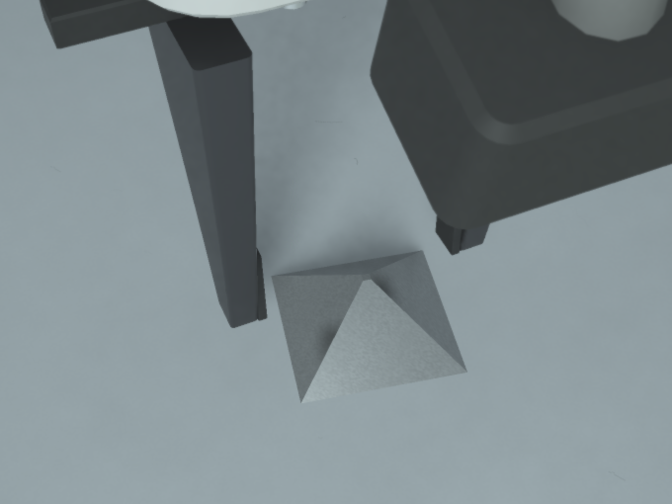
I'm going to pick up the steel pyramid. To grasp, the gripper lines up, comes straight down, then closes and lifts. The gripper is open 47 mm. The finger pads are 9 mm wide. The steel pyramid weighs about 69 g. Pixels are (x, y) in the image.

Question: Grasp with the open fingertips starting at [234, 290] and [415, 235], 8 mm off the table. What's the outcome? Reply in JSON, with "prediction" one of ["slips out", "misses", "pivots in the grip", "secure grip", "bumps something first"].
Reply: {"prediction": "slips out"}
